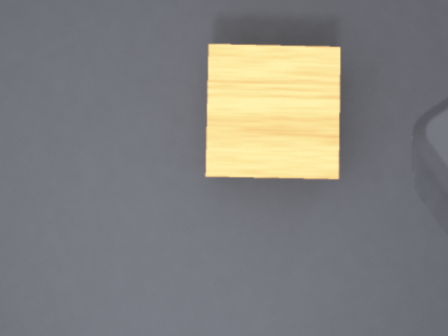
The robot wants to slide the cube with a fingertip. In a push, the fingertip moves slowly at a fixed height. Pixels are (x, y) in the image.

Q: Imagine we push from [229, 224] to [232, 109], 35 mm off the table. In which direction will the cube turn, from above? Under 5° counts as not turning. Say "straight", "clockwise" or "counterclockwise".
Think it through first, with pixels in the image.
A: In the image, it goes mostly up.
The center of mass is at [270, 114].
The push's line passes left of the center of mass.
Pushing up, left of the center of mass, turns it clockwise.
Answer: clockwise
